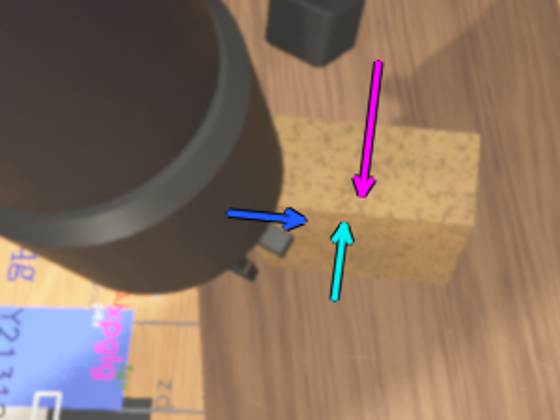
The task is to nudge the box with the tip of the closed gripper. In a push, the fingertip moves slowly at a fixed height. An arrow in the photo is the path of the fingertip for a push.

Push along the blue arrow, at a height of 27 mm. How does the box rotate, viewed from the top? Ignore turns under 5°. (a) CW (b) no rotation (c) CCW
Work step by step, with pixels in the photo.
The push goes from (230, 213) to (302, 220).
In the photo, it goes mostly right.
The center of mass is at (358, 211). Projected to the push's height, it's at (359, 227).
The push's line passes through the center of mass.
Pushing right, through the center of mass, slides it with almost no turn.
Answer: b
